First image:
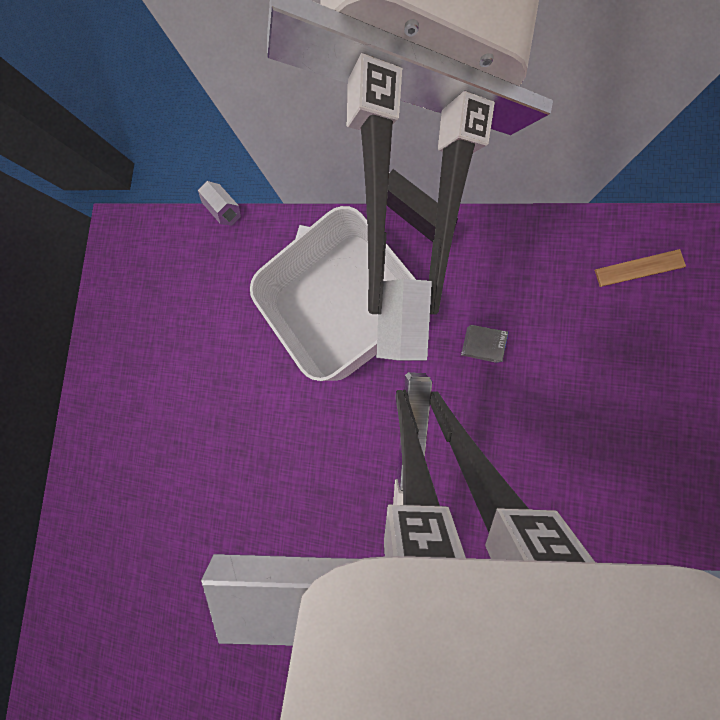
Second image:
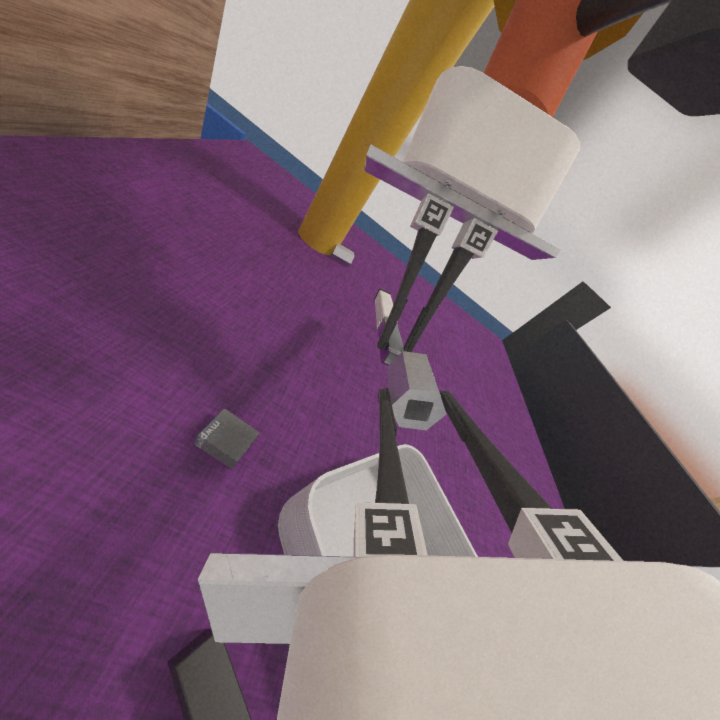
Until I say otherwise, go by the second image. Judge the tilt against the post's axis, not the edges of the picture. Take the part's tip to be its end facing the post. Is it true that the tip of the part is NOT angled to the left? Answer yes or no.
yes
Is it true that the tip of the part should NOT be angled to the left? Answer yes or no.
no
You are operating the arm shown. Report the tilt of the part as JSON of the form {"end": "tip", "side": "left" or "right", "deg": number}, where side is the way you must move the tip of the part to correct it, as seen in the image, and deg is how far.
{"end": "tip", "side": "left", "deg": 2}
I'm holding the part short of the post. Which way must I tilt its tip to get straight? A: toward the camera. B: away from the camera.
B
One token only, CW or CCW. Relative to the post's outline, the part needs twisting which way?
CW
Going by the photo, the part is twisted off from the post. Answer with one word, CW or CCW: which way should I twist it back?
CW
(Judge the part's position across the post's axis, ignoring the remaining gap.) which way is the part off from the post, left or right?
right
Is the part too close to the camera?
No.
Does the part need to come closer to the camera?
Yes.
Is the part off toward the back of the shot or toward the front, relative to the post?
Toward the back
